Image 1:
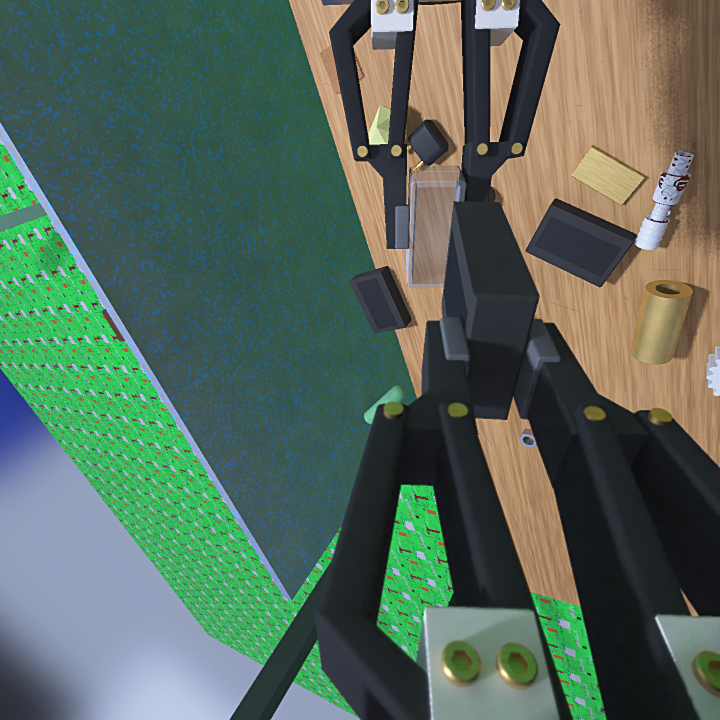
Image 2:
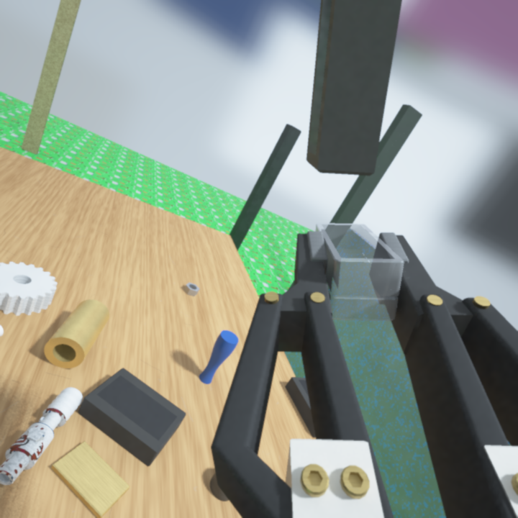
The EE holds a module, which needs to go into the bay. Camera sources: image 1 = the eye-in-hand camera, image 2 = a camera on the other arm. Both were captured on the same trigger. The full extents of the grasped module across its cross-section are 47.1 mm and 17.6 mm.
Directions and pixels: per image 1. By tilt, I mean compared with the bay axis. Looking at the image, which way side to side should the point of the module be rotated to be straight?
Left
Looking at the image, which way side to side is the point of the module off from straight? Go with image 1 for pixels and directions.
Right
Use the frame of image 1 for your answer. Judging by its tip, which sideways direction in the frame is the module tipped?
Right
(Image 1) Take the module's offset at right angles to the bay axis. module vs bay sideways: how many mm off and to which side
11.9 mm, right
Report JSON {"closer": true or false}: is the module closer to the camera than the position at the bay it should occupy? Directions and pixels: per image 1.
{"closer": true}
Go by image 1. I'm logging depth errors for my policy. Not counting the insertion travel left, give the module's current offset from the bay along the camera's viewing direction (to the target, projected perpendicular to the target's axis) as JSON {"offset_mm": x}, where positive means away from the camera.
{"offset_mm": -1.0}
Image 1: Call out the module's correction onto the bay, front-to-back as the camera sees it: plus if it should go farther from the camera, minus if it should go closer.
+1.0 mm
